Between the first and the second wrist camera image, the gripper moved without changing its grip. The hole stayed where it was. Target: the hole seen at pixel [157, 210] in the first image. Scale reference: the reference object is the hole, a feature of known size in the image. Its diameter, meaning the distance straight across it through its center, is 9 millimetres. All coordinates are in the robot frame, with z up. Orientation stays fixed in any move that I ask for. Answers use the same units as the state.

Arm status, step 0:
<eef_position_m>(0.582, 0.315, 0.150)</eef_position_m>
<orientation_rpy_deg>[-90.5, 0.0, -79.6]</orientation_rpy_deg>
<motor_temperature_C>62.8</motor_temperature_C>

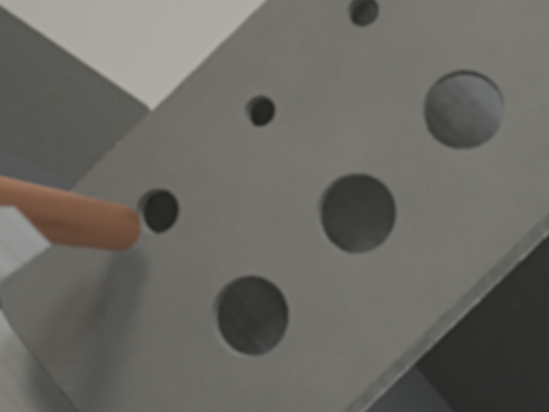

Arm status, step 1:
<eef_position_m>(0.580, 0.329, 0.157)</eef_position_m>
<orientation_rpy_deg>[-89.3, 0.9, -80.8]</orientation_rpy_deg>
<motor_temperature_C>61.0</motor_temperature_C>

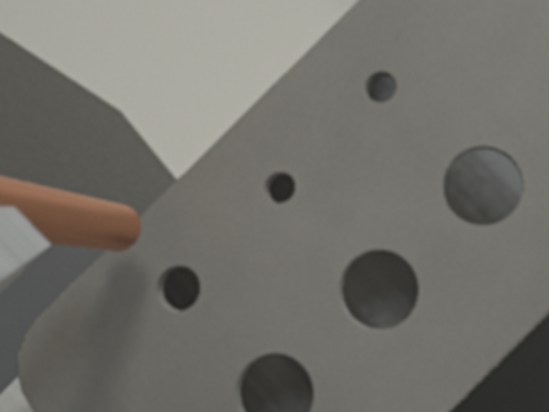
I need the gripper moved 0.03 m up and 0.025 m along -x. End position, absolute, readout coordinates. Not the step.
(0.555, 0.329, 0.187)

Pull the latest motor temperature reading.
61.0 C

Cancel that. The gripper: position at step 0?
(0.582, 0.315, 0.150)
